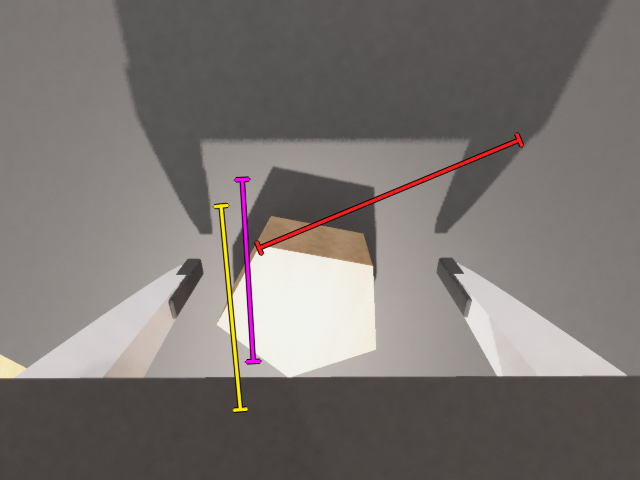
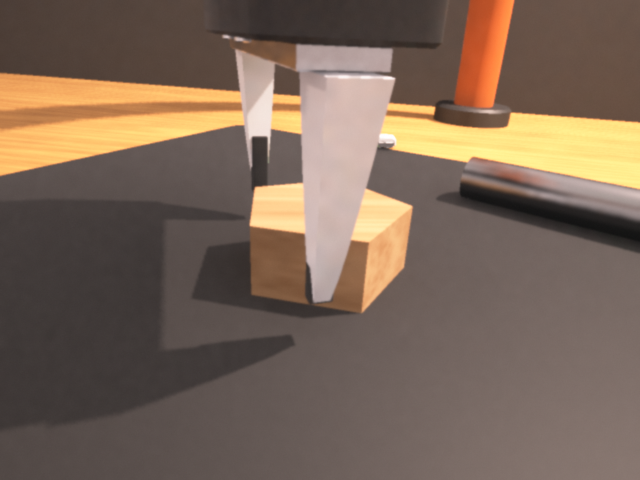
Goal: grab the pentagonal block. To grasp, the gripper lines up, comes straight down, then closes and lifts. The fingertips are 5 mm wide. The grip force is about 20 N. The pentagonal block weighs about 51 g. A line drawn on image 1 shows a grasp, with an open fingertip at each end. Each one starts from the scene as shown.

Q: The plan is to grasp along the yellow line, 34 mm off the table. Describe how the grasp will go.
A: The fingers miss it, and close on air.

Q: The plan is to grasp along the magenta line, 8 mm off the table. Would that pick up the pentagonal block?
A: No.
